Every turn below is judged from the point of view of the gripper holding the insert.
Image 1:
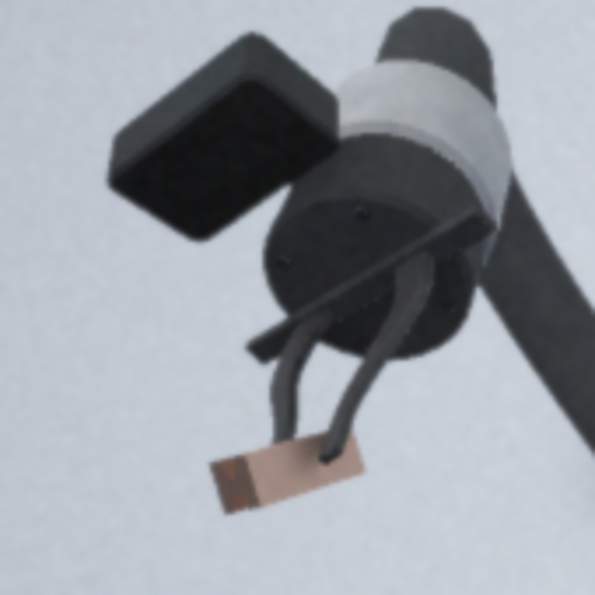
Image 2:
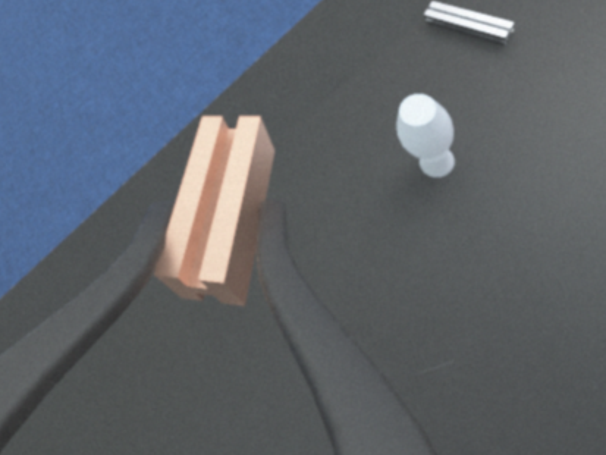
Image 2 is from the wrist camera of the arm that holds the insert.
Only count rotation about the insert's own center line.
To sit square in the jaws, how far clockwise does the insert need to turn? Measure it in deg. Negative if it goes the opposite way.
13

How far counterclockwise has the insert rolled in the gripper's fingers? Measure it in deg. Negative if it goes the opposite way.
13
